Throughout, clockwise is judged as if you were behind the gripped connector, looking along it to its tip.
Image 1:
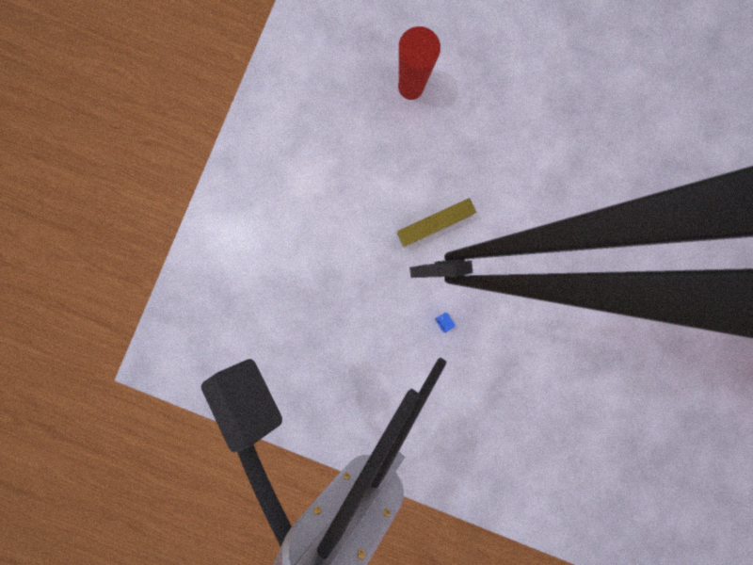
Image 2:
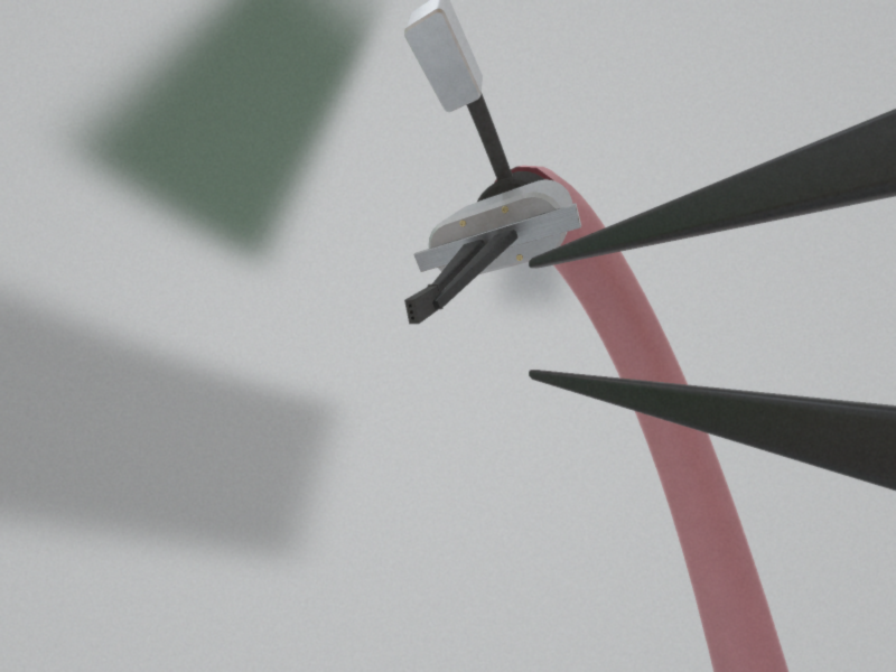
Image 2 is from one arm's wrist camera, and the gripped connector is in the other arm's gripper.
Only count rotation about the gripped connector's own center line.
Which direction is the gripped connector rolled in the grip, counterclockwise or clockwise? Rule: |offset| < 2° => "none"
counterclockwise
